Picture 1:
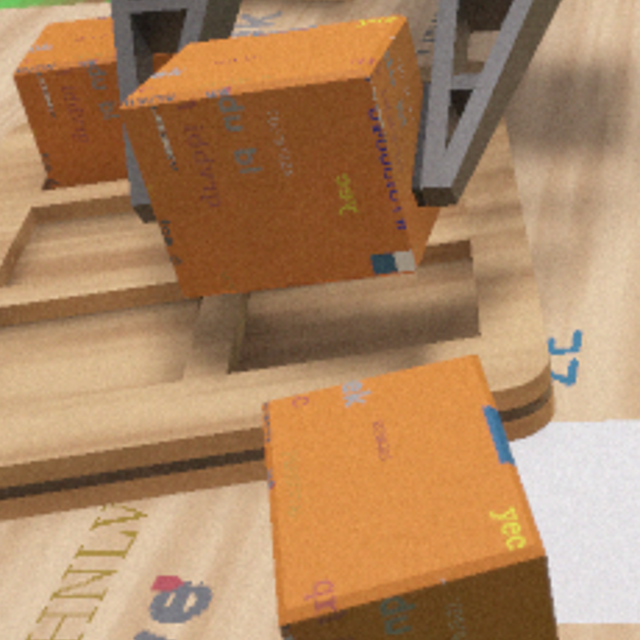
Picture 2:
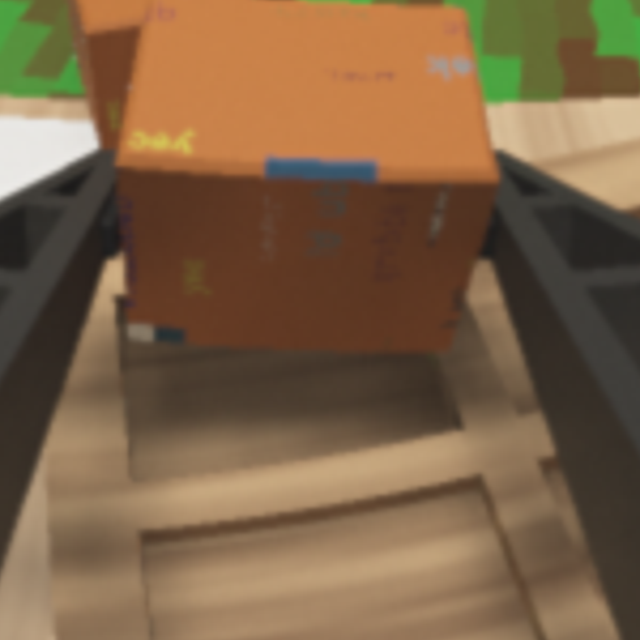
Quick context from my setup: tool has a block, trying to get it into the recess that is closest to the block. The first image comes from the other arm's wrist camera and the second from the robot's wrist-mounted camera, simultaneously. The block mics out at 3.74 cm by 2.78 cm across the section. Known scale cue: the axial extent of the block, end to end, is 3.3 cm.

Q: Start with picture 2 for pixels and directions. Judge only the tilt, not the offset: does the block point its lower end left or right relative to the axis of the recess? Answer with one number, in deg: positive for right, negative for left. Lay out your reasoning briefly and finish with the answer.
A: Lower end at [290, 263]
30 mm back along its center line: [307, 95]
If it were straight, that would be at [286, 81]
The difference has a component of 20.2 px right
At about 9.25 px/mm, that's 20.2 / 9.25 = 2.2 mm
Its back end leans asin(2.2 / 30) = 4° that way, so its lower end points left
So: -4
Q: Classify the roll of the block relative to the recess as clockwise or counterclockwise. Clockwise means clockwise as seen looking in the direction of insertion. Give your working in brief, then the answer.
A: Across its lower end, its midline runs from [149, 254] to [430, 266]
Matched to the recess, that would run from [149, 275] to [425, 246]
So it's rolled about 11° clockwise
So: clockwise
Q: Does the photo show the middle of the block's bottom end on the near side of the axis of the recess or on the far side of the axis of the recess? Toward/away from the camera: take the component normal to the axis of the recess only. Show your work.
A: Picture 2: lower end at [290, 263], recess at [278, 363]
Picture 1: lower end at [323, 246], recess at [357, 302]
Let g be the gap along the axis, d the offset away from picture 2's camera, and s the offset to the right in picture 2
s ≈ 1.9 mm
In picture 2 it looks 12.9 mm out along the axis: 0.59 g + 0.8 d - 0.01 s = 12.9
In picture 1 it looks 9.9 mm out along the axis: 0.85 g - 0.51 d + 0.16 s = 9.9
Solving: g = 14.5 mm, d = 5.4 mm
So: far side
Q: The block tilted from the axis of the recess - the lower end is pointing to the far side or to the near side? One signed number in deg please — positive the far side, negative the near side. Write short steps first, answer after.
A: Lower end at [290, 263]
30 mm back along its center line: [307, 95]
If it were straight, that would be at [286, 81]
The difference has a component of 13.1 px to the near side
At about 5.7 px/mm, that's 13.1 / 5.7 = 2.3 mm
Its back end leans asin(2.3 / 30) = 4° that way, so its lower end points to the far side
So: +4
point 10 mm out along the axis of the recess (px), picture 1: [346, 252]
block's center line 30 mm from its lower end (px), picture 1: [274, 72]
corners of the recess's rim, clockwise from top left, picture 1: [246, 271], [470, 239], [481, 336], [226, 374]
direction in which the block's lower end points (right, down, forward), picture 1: [0.16, 0.88, 0.44]
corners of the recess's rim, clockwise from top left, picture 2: [113, 294], [399, 256], [465, 429], [131, 482]
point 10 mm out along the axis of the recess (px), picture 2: [276, 318]
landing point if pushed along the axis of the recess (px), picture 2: [292, 332]
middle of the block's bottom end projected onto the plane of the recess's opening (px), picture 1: [340, 320]
